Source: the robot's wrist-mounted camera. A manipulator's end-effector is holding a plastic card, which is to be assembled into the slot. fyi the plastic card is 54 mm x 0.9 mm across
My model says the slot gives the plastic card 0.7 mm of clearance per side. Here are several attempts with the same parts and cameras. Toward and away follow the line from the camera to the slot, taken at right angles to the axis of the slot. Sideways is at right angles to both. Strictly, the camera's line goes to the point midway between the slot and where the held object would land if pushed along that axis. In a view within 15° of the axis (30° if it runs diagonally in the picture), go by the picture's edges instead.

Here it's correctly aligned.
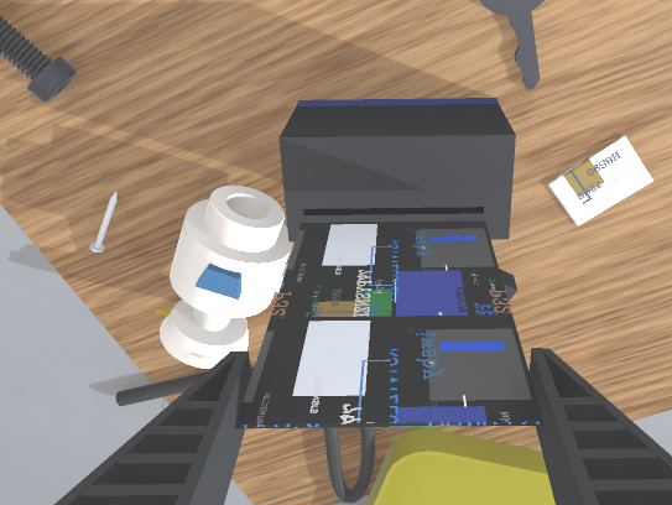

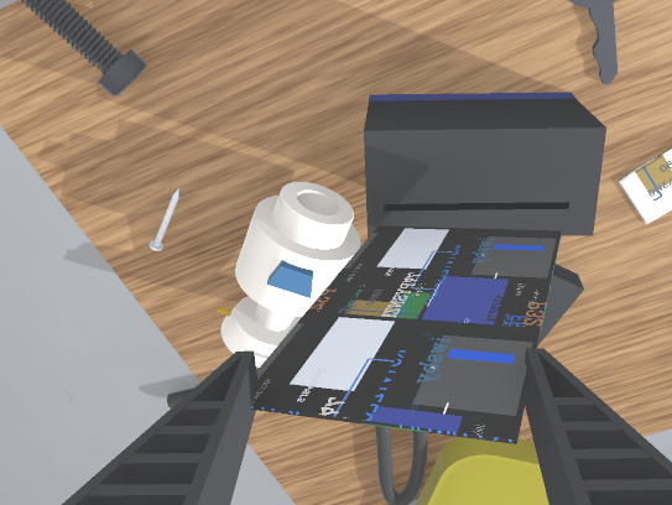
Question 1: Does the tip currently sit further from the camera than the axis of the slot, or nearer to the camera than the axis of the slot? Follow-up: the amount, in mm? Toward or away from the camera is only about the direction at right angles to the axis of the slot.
2.6 mm further

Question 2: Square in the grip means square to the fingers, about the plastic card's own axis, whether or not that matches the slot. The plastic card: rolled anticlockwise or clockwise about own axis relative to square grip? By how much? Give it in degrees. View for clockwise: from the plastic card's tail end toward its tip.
5 degrees anticlockwise

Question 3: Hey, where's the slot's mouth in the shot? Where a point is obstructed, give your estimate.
(476, 206)

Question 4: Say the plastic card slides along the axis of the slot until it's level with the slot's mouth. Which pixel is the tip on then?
(463, 218)

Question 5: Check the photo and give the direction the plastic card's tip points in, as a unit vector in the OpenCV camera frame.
[0.30, -0.41, 0.86]

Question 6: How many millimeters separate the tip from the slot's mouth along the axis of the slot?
8.2 mm

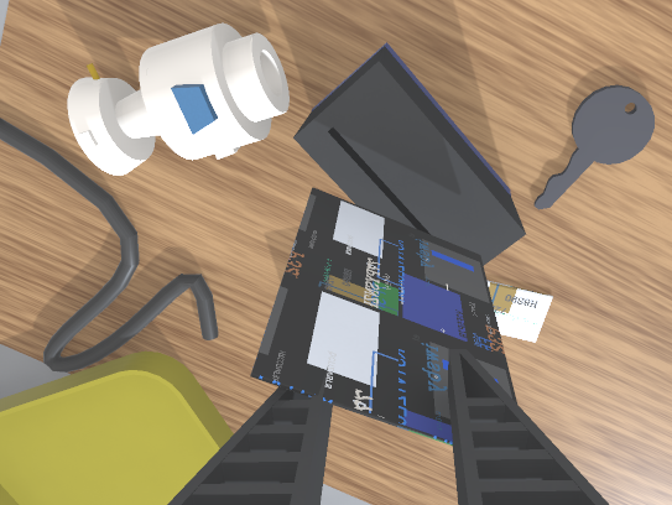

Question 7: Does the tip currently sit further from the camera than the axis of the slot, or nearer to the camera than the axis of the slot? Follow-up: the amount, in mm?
4.6 mm further

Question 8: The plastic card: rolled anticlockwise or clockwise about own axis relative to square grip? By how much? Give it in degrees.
25 degrees clockwise

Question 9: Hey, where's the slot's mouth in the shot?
(392, 197)

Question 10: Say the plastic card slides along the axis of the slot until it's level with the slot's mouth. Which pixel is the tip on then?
(398, 212)

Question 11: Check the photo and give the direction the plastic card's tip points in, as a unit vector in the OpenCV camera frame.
[0.00, -0.44, 0.90]

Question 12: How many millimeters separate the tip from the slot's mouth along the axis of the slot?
8.8 mm

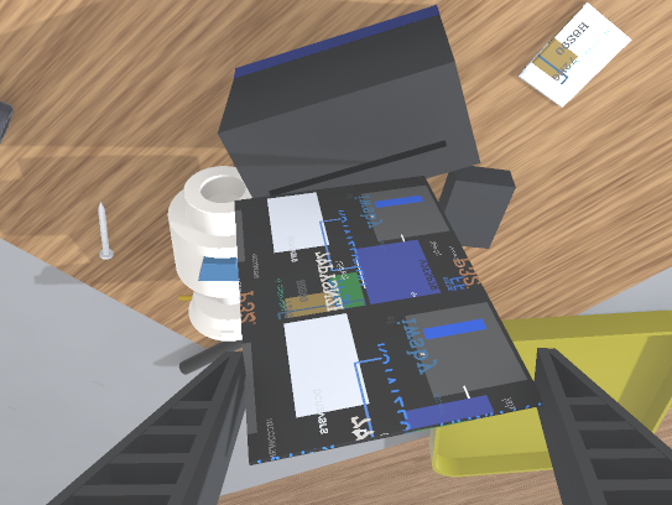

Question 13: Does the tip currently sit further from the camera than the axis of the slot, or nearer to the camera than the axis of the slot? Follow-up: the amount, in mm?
0.4 mm nearer

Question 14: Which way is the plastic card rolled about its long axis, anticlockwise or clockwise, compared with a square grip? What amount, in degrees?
0 degrees

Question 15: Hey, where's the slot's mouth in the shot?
(356, 169)

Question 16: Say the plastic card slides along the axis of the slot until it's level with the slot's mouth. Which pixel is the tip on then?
(332, 167)

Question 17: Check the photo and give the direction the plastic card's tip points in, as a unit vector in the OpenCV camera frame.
[-0.23, -0.57, 0.79]

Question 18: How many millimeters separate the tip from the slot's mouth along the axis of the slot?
10.9 mm

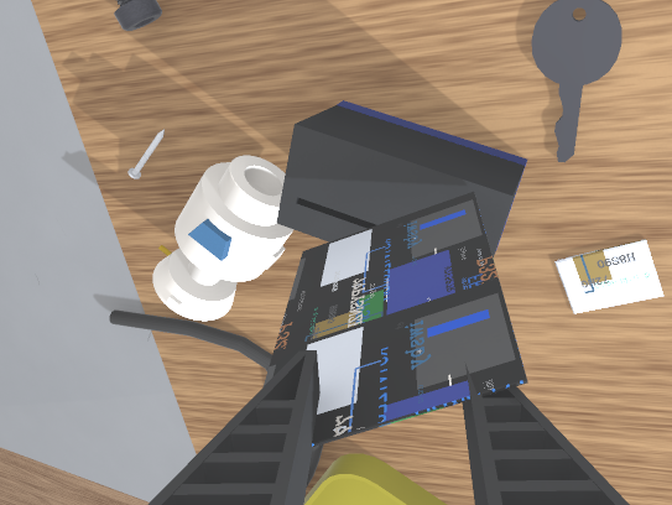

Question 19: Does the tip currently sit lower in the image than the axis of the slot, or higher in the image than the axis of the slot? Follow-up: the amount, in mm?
4.9 mm higher

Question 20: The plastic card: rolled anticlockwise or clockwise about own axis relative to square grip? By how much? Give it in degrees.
20 degrees anticlockwise

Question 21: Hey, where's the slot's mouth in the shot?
(377, 228)

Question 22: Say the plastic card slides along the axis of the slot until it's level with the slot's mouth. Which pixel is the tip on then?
(394, 215)

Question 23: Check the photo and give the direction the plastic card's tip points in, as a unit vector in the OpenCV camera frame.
[0.00, -0.44, 0.90]

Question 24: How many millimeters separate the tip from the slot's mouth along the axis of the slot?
7.4 mm

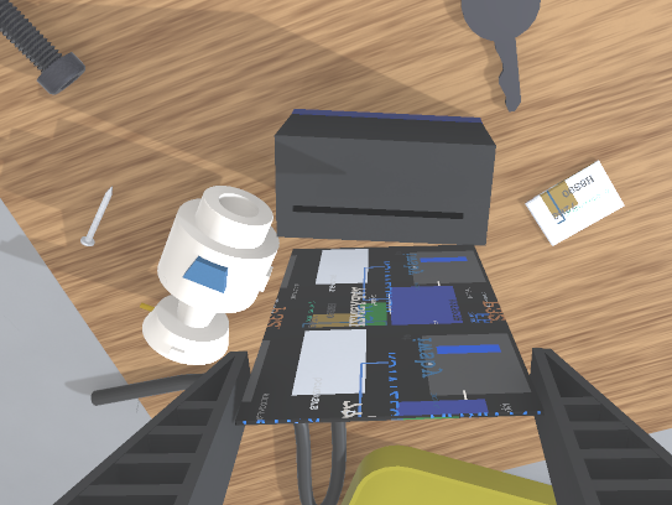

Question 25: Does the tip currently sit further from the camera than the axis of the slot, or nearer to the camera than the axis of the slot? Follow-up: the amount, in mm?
4.5 mm further

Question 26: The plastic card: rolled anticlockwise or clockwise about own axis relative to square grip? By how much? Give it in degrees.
0 degrees

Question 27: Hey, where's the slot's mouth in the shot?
(378, 212)

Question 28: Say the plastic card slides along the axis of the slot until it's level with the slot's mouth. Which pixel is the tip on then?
(384, 225)

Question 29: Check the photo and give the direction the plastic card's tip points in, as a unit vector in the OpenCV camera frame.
[-0.04, -0.33, 0.94]

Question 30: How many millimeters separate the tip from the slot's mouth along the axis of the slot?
19.0 mm

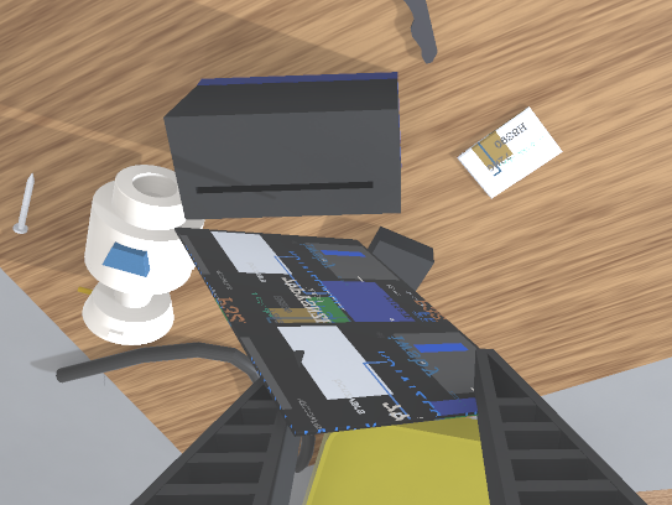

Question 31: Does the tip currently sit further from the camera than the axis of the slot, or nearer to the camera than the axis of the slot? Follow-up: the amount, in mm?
3.7 mm further

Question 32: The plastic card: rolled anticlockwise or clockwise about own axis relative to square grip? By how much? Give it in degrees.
18 degrees clockwise

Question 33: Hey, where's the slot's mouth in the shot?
(284, 187)

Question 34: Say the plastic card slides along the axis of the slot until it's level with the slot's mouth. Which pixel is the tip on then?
(286, 199)

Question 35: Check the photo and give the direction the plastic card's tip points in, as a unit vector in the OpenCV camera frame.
[-0.49, -0.39, 0.78]

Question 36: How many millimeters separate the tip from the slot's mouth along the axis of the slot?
23.9 mm
